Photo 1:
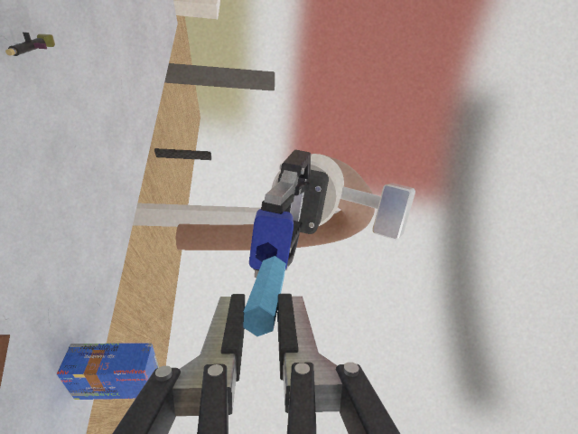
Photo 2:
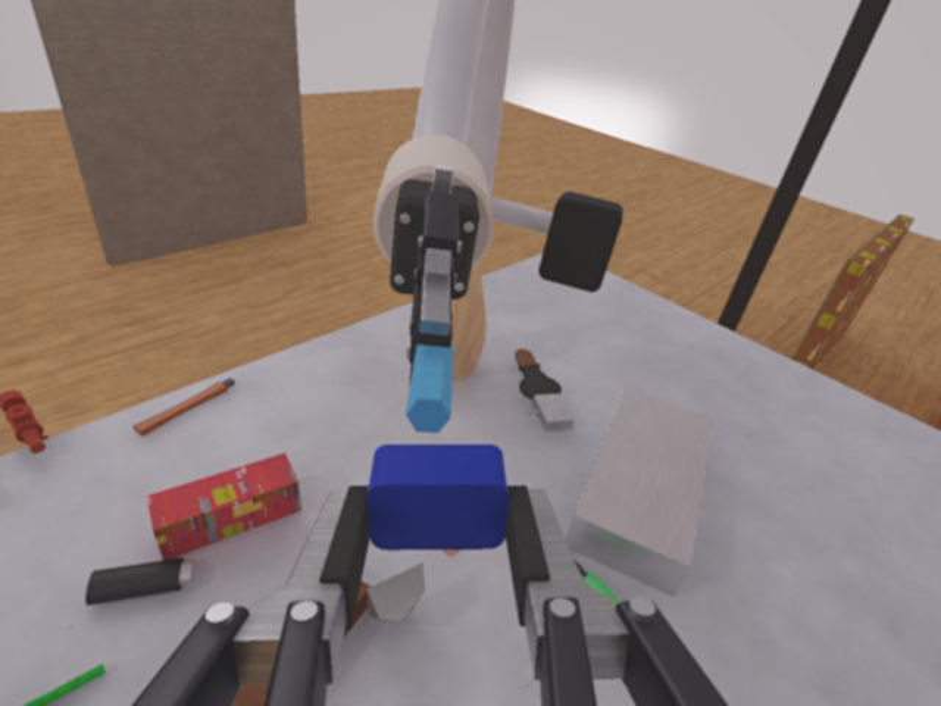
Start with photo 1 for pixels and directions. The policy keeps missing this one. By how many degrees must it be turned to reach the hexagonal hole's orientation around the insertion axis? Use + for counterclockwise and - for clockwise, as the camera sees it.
-3°
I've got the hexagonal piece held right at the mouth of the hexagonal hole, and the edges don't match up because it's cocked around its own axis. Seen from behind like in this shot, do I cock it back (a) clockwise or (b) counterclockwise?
a
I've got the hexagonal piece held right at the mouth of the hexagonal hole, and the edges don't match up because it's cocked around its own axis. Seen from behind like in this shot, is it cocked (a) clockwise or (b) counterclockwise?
b
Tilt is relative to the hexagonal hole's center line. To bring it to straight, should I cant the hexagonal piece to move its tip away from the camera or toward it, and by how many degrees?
Tip toward the camera, 2°
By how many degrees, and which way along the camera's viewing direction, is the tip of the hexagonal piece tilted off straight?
2° away from the camera
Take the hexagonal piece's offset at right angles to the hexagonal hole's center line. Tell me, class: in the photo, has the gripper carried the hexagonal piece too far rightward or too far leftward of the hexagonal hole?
It has carried it too far rightward.
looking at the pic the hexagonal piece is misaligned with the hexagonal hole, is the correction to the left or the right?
to the left
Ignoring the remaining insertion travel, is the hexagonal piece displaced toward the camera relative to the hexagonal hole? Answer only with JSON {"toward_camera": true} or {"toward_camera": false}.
{"toward_camera": true}
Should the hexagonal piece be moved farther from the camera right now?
Yes
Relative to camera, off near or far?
Near
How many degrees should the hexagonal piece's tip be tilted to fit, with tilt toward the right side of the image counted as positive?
-5°
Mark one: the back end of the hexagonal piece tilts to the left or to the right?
left
